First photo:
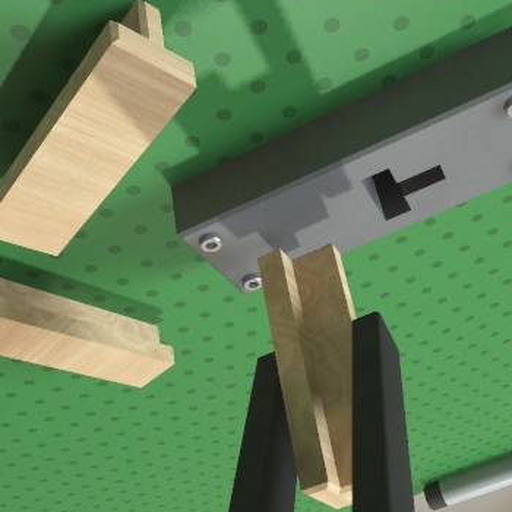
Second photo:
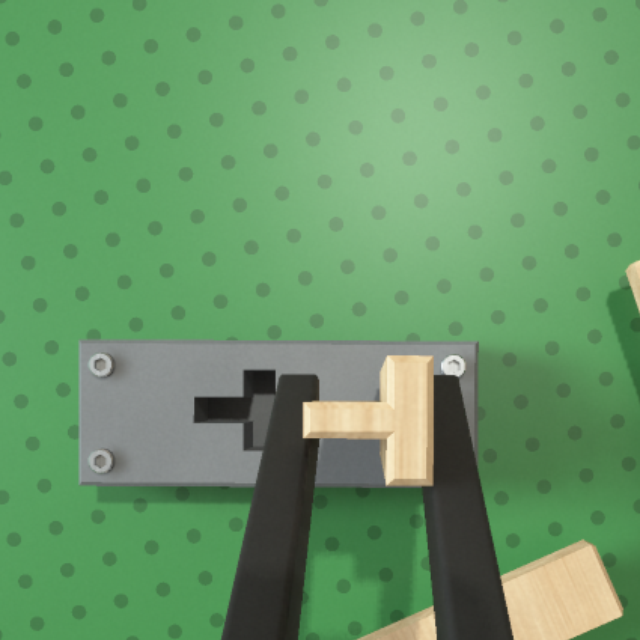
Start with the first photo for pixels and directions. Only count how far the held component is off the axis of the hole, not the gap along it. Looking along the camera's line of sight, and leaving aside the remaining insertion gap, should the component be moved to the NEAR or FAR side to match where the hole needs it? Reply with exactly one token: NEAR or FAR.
NEAR
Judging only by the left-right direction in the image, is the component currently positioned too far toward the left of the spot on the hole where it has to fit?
Yes
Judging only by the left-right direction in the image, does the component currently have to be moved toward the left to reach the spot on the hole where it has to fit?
No
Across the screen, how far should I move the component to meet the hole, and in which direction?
27.9 mm to the right
